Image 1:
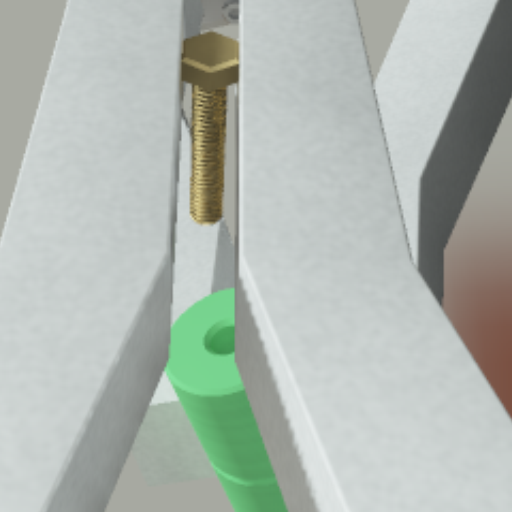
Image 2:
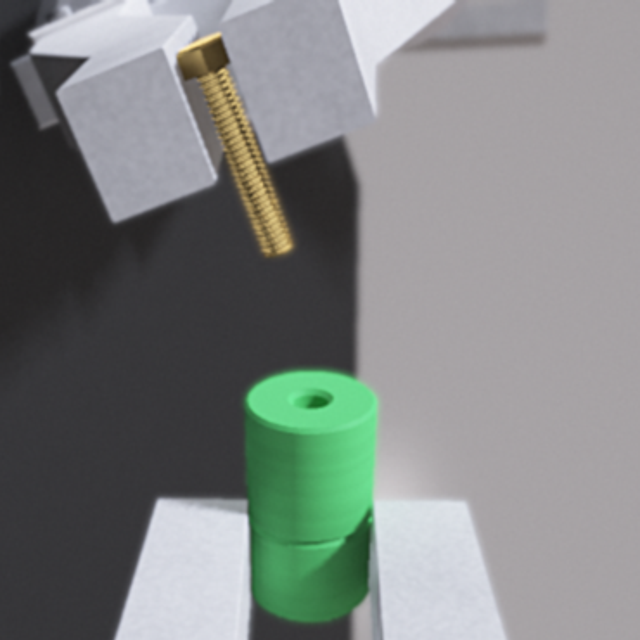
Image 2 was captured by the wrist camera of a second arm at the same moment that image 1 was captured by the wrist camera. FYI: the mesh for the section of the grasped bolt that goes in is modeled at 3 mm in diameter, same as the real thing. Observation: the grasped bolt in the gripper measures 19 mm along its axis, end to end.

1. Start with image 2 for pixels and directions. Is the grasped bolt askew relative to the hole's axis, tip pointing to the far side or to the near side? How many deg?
near side, 4°

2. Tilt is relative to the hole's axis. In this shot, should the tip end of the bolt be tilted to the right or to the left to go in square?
It should be tilted to the left.

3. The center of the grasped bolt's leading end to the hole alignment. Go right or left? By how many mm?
right, 3 mm

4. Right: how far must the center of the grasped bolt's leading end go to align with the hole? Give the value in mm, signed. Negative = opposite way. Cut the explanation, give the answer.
+3
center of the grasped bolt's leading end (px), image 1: (206, 214)
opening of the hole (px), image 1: (226, 336)
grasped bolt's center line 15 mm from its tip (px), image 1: (209, 87)
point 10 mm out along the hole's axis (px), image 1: (192, 263)
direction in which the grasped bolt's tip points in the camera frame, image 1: [0.00, 0.80, 0.60]
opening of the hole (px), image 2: (310, 398)
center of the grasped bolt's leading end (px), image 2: (278, 251)
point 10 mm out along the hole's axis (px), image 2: (311, 304)
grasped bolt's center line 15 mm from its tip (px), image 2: (218, 90)
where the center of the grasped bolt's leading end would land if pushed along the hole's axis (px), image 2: (280, 399)
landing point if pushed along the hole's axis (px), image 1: (256, 330)
